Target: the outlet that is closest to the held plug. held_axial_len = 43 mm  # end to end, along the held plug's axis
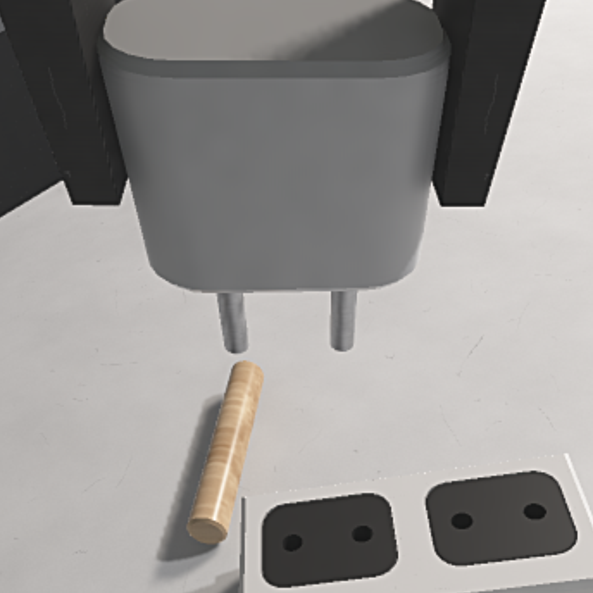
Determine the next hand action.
Swing the held plug's top 8° left and 4° away from the camera, pivoting on its tip. Shift the held plug 3.3 mm away from the camera. Then push it straight in.

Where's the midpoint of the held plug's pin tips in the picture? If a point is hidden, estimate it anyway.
[289, 347]

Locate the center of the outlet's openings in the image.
[327, 538]

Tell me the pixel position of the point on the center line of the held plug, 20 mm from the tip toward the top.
[284, 231]

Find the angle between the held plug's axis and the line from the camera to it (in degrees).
53°

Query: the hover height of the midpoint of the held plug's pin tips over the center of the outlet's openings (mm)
59.0 mm

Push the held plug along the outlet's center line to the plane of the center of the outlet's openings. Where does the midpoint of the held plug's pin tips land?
[330, 547]
